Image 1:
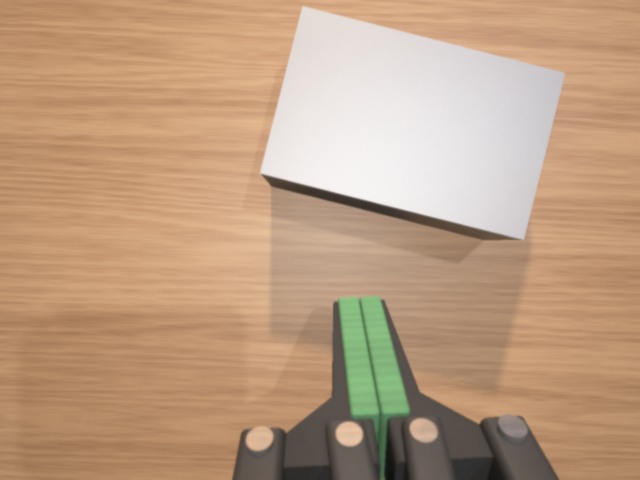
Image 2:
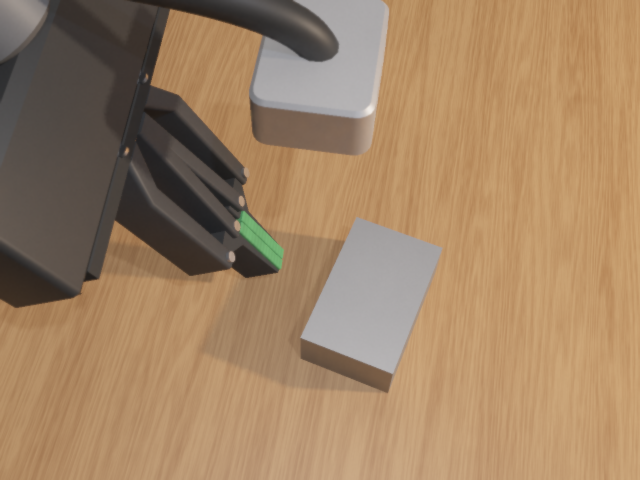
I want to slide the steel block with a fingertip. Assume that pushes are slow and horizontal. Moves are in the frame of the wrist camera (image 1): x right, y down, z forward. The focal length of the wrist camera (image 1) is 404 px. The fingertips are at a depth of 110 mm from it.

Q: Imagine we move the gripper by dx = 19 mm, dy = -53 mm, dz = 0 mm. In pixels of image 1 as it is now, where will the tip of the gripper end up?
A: (427, 132)

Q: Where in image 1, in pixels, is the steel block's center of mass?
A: (403, 135)

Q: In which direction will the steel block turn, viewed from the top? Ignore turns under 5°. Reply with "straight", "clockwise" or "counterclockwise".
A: counterclockwise
